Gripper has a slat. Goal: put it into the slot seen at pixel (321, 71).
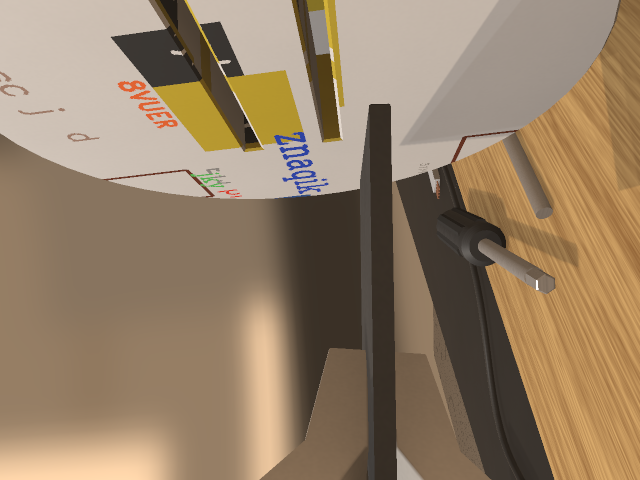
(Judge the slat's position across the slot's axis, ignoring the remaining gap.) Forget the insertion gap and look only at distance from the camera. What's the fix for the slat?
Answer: Move it toward the camera.
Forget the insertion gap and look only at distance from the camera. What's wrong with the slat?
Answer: Too far from the camera.
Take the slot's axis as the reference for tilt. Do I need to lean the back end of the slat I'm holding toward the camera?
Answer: Yes.
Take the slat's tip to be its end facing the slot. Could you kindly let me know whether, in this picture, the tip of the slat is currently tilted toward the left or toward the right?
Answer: The tip is tilted toward the right.
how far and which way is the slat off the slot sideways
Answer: 7.8 mm right
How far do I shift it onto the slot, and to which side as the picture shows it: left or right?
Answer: 7.8 mm to the left
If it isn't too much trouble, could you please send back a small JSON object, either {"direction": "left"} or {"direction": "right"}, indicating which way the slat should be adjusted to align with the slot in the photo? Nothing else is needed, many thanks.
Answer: {"direction": "left"}
